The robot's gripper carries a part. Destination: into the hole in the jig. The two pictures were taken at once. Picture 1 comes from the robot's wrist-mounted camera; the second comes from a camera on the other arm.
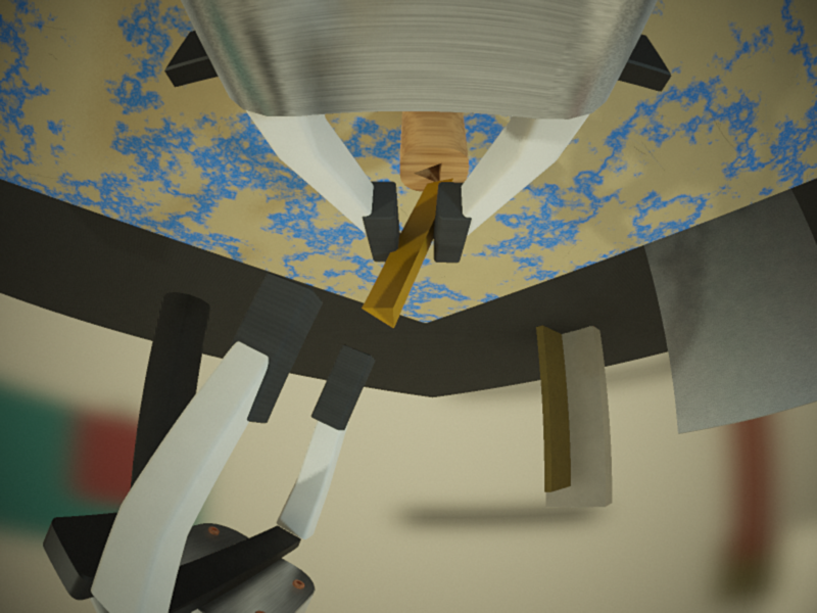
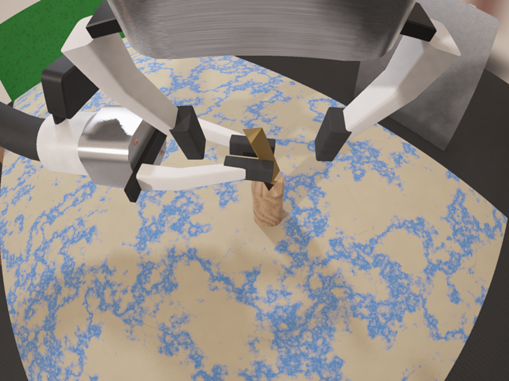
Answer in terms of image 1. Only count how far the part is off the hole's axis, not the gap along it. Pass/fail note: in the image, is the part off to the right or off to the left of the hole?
Off to the right
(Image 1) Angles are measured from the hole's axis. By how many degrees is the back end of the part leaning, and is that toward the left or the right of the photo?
18°, toward the left.
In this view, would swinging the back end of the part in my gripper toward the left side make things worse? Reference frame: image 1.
Yes
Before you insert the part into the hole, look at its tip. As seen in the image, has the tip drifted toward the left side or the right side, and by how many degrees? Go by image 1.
The right side, 18 degrees
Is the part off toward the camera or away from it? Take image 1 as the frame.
away
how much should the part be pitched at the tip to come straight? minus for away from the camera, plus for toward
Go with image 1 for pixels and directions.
+12°
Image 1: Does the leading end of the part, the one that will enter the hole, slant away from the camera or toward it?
away
